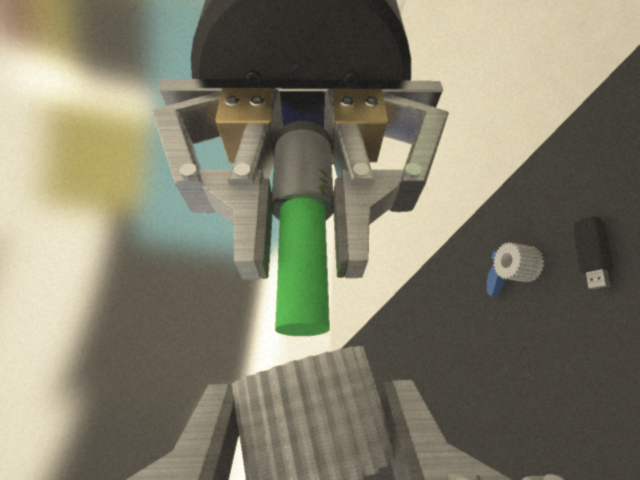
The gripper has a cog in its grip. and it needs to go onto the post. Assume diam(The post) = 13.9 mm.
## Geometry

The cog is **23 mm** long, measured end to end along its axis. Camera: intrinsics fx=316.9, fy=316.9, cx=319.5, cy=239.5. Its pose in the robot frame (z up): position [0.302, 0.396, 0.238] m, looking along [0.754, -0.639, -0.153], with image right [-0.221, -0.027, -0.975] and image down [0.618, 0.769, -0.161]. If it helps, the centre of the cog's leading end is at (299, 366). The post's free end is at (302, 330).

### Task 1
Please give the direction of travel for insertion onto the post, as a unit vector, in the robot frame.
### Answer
[-0.16, -0.98, 0.09]
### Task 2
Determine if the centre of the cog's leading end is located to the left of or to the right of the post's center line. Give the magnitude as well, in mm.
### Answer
Left, 1 mm
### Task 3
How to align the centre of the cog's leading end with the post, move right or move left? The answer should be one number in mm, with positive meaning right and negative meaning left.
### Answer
1
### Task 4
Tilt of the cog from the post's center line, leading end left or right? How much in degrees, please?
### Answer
Left, 14 degrees
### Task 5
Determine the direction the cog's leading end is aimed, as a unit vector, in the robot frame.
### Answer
[-0.16, -0.93, 0.33]
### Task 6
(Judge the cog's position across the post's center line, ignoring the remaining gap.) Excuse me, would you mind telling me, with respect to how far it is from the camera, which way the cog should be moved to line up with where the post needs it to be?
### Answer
Nearer the camera
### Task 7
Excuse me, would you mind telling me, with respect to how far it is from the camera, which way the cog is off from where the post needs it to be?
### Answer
Too far from the camera
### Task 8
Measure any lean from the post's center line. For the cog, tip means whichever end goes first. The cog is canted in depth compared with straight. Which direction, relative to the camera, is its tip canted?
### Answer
Toward the camera
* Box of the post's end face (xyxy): [274, 322, 329, 336]
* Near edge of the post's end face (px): (302, 322)
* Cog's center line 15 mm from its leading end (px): (315, 432)
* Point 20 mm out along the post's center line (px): (301, 422)
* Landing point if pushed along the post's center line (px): (300, 335)
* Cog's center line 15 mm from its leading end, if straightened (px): (299, 435)
